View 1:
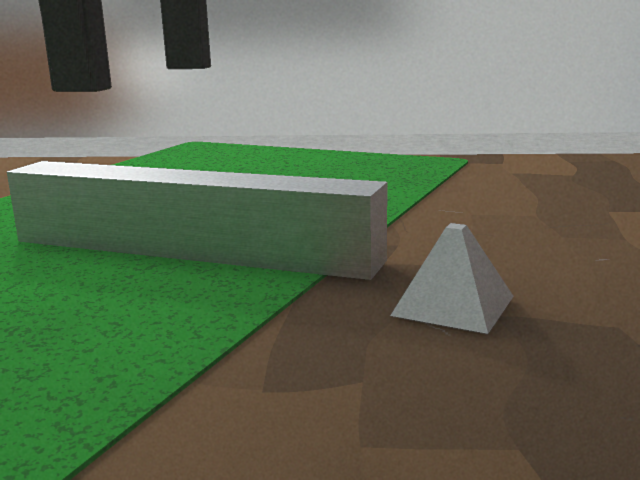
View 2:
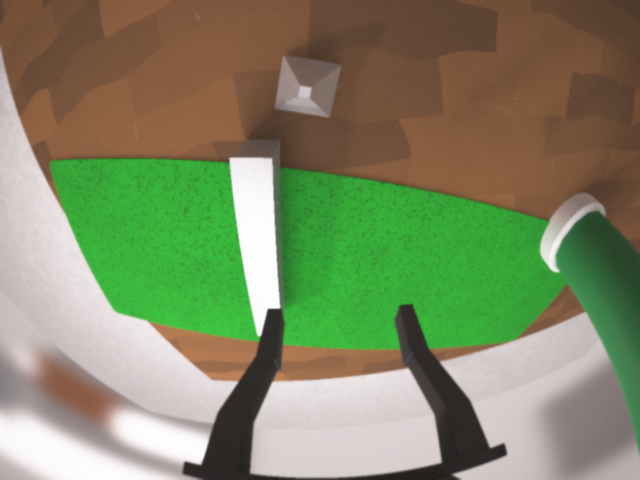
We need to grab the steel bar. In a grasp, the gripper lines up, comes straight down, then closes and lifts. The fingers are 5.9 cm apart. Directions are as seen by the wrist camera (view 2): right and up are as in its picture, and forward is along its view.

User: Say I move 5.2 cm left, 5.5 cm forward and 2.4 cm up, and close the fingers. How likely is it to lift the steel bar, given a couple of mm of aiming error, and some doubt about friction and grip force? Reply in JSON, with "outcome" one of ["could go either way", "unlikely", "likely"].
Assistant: {"outcome": "likely"}
